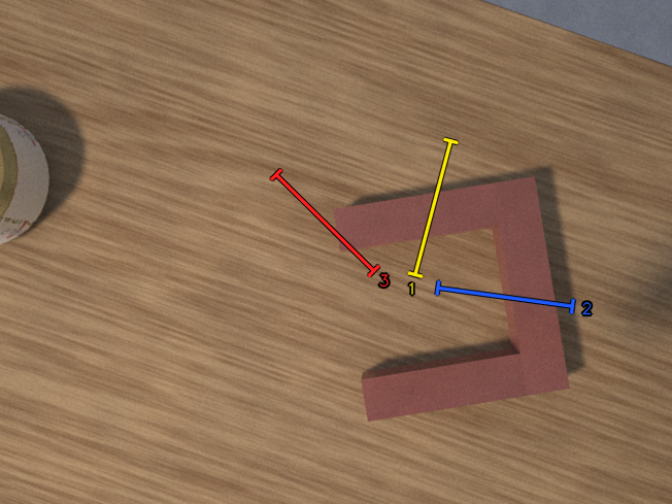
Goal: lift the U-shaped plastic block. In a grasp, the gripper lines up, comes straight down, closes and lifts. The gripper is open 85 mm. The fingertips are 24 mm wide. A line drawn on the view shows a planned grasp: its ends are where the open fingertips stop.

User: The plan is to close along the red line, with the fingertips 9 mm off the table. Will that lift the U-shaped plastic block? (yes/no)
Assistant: no
